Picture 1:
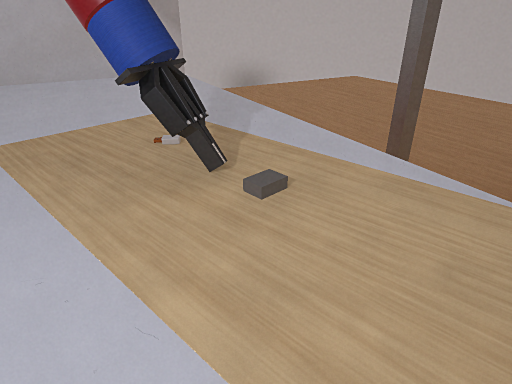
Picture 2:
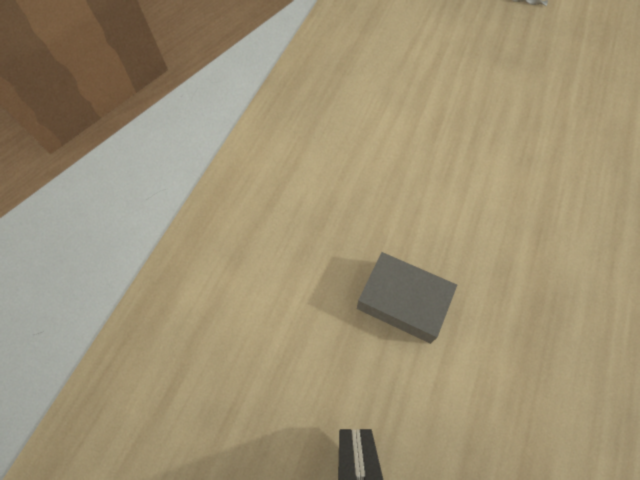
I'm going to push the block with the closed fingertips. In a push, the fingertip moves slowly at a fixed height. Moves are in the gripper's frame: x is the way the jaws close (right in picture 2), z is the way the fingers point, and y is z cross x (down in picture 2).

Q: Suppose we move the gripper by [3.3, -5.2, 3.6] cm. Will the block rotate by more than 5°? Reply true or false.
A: true
